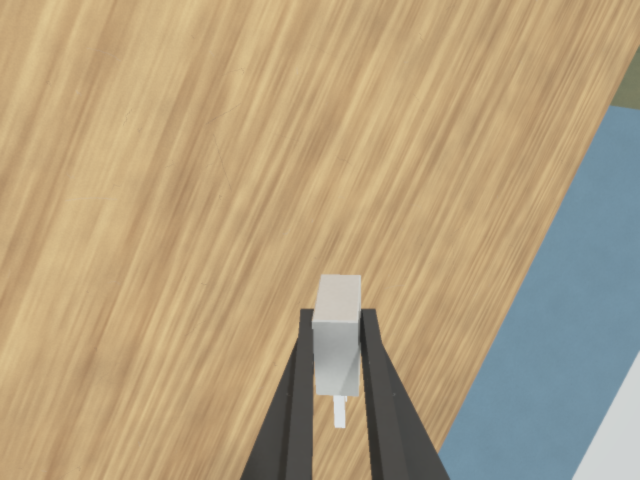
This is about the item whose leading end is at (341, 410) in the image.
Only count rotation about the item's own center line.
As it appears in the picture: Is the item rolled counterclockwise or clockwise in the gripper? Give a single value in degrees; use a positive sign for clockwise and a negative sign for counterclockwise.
6
